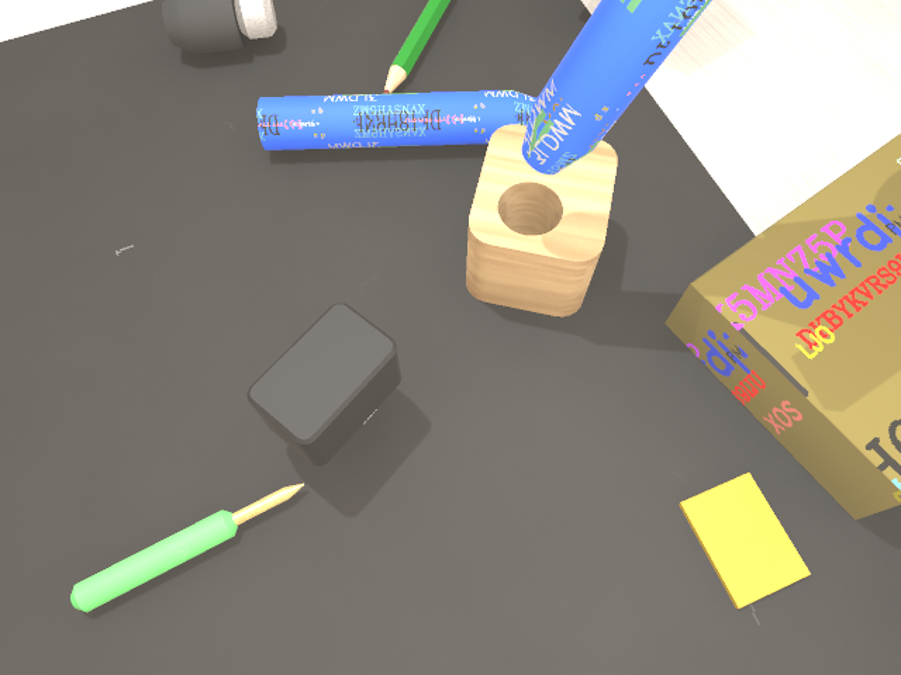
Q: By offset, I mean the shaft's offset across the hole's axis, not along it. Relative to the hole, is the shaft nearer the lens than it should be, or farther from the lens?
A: Nearer

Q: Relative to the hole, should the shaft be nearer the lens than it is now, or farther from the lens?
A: Farther

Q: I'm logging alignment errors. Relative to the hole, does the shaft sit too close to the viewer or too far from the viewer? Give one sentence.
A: It sits too close to the viewer.

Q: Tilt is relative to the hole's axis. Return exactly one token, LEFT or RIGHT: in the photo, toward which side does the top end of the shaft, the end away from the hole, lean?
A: RIGHT

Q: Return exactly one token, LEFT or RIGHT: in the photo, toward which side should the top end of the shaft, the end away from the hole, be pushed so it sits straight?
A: LEFT

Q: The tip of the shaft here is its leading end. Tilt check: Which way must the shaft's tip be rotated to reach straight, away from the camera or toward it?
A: The tip must be rotated 14° away from the camera.

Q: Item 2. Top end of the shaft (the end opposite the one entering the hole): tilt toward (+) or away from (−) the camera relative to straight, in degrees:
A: -14°
